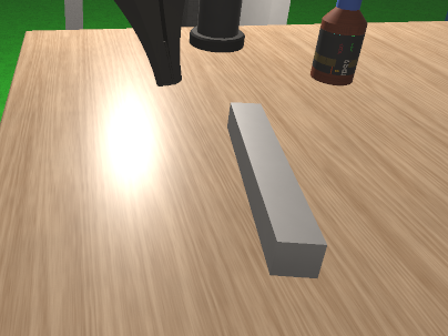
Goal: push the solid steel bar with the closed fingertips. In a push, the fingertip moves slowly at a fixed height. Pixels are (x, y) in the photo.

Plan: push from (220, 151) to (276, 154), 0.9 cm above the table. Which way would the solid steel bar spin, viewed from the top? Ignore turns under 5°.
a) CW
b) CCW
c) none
a
